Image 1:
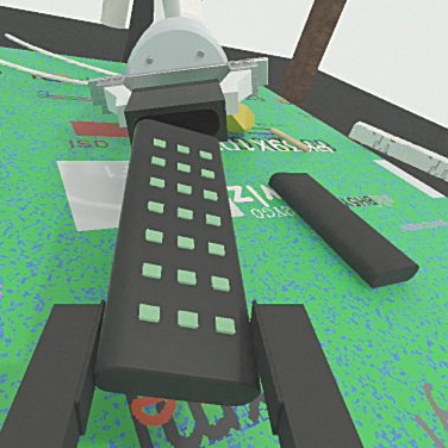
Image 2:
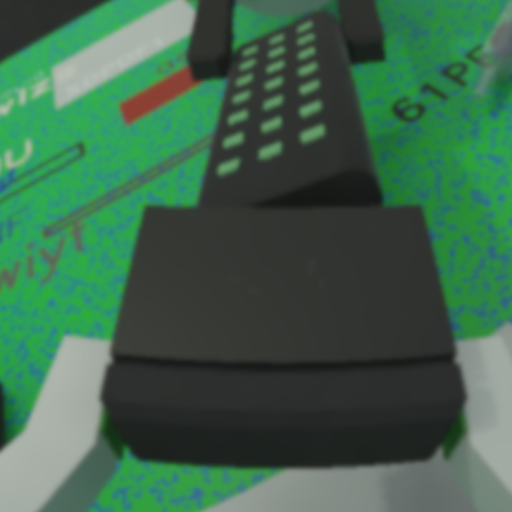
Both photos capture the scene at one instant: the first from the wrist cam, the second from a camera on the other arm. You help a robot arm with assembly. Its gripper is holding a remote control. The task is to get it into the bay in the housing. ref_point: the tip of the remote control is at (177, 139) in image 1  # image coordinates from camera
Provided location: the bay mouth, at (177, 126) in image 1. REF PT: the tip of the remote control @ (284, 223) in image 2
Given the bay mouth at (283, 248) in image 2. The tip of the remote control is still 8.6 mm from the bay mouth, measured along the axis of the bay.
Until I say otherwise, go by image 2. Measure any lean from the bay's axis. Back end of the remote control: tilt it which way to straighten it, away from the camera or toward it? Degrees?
Toward the camera, 10°

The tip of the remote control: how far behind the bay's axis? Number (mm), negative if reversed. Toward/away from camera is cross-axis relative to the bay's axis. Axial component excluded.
3

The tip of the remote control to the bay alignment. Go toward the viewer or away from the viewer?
Toward

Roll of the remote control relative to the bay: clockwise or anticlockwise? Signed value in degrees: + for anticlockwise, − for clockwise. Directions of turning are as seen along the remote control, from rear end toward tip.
-25

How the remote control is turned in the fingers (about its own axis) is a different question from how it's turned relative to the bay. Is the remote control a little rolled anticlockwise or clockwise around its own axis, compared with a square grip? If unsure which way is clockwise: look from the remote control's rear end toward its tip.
Clockwise
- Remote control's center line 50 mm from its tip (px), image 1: (177, 221)
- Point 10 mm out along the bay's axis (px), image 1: (176, 135)
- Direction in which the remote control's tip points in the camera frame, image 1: [-0.01, -0.61, 0.79]
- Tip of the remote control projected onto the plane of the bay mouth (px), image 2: (284, 257)
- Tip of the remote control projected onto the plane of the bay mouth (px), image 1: (177, 132)

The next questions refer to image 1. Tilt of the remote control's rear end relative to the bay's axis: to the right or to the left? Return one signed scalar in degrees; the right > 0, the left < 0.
1

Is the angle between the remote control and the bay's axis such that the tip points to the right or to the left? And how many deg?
Left, 1 degree

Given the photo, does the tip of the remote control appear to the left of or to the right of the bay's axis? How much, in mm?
0 mm
